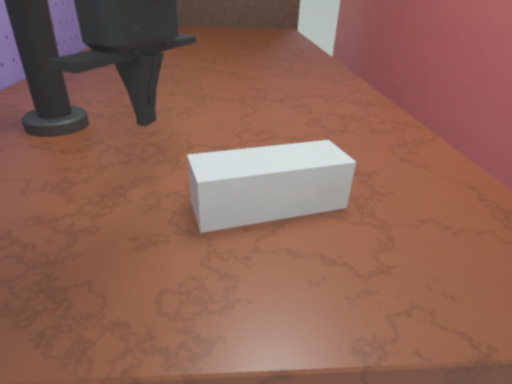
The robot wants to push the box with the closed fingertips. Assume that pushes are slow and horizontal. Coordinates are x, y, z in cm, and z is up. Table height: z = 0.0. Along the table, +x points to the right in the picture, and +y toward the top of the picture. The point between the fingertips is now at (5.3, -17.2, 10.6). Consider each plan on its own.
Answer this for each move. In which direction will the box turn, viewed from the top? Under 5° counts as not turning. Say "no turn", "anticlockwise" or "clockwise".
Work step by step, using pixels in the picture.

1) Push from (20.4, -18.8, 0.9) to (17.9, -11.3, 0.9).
Center of mass: (270, 182)
Path: (323, 236) to (289, 192)
Looking along the push, its line passes 2.5 cm right of the center of mass.
Pushing on the right turns it counterclockwise.
Answer: anticlockwise

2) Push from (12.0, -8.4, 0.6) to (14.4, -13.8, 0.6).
Center of mass: (270, 182)
Path: (235, 180) to (257, 206)
Looking along the push, its line passes 1.7 cm right of the center of mass.
Pushing on the right turns it counterclockwise.
Answer: anticlockwise

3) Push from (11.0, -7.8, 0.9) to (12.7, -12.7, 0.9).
Center of mass: (270, 182)
Path: (228, 174) to (240, 197)
Looking along the push, its line passes 2.9 cm right of the center of mass.
Pushing on the right turns it counterclockwise.
Answer: anticlockwise

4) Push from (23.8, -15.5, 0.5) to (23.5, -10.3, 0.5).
Center of mass: (270, 182)
Path: (350, 219) to (337, 192)
Looking along the push, its line passes 7.9 cm right of the center of mass.
Pushing on the right turns it counterclockwise.
Answer: anticlockwise

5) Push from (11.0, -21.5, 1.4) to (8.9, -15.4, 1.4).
Center of mass: (270, 182)
Path: (216, 248) to (201, 206)
Looking along the push, its line passes 7.3 cm left of the center of mass.
Pushing on the left turns it clockwise.
Answer: clockwise

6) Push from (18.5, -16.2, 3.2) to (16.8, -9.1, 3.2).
Center of mass: (270, 182)
Path: (302, 199) to (279, 164)
Looking along the push, its line passes 1.9 cm right of the center of mass.
Pushing on the right turns it counterclockwise.
Answer: anticlockwise

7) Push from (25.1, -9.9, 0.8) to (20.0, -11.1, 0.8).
Center of mass: (270, 182)
Path: (351, 188) to (308, 192)
Looking along the push, its line passes 0.3 cm right of the center of mass.
That leaves almost no lever to turn it.
Answer: no turn

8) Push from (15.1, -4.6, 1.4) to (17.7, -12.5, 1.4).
Center of mass: (270, 182)
Path: (262, 160) to (288, 194)
Looking along the push, its line passes 1.9 cm left of the center of mass.
Pushing on the left turns it clockwise.
Answer: clockwise
